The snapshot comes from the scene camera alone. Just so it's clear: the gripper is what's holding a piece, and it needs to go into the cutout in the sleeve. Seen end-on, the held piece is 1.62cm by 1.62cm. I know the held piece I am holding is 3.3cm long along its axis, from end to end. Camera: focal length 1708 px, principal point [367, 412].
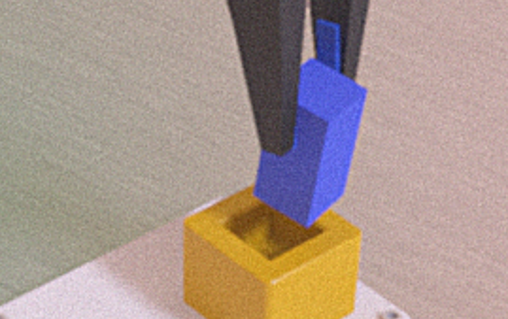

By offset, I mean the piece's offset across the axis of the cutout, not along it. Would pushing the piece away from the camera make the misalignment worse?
Yes
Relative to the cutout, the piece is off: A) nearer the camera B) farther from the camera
B
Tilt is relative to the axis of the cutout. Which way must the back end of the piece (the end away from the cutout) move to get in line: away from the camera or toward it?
Away from the camera
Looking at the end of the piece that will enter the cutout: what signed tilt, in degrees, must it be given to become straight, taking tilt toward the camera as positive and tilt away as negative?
6°
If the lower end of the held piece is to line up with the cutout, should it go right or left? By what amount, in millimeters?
left, 6 mm
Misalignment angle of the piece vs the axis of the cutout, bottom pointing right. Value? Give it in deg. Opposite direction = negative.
-6
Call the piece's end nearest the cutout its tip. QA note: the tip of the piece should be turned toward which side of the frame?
Right
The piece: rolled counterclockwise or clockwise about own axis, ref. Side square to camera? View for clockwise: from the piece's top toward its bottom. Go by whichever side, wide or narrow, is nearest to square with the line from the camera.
clockwise
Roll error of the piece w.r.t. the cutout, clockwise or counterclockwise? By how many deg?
counterclockwise, 13 deg
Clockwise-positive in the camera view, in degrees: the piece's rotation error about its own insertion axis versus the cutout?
-13°
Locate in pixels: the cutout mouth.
[272, 225]
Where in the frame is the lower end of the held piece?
[298, 194]
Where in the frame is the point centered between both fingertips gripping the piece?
[307, 128]
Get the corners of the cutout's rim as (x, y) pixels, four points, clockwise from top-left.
[220, 222], [275, 194], [325, 229], [270, 258]
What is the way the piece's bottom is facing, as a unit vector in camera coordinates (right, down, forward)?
[-0.18, 0.64, 0.75]
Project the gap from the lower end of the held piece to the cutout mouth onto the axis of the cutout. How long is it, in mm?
9 mm
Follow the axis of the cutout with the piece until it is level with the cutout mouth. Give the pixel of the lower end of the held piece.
[296, 224]
